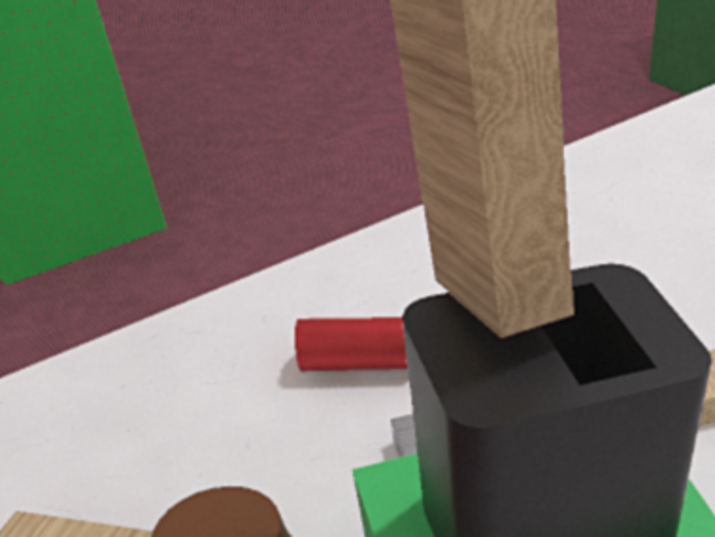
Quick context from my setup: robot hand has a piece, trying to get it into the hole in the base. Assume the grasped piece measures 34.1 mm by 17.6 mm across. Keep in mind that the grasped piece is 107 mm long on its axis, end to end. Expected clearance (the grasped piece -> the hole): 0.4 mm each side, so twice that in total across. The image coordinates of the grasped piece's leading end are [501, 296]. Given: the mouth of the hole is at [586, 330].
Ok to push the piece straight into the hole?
Not yet. Tilt the piece's tail end 6° to the right and 8° toward the viewer, pivoting on its tip. Turn it 8° clockwise, as seen from its tail end. Move the piece 19.4 mm to the right and 6.5 mm toward the viewer. Then slide it straight in.

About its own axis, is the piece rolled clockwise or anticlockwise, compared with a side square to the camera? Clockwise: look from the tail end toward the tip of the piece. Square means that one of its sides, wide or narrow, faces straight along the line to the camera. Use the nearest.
anticlockwise

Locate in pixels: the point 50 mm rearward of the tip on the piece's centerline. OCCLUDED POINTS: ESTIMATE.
[475, 59]

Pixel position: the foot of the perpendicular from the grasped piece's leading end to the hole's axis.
[587, 316]

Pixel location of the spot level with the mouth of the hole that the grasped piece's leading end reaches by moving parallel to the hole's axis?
[501, 310]

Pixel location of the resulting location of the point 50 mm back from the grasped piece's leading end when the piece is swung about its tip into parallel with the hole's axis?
[498, 70]

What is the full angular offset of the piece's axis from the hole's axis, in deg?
10°
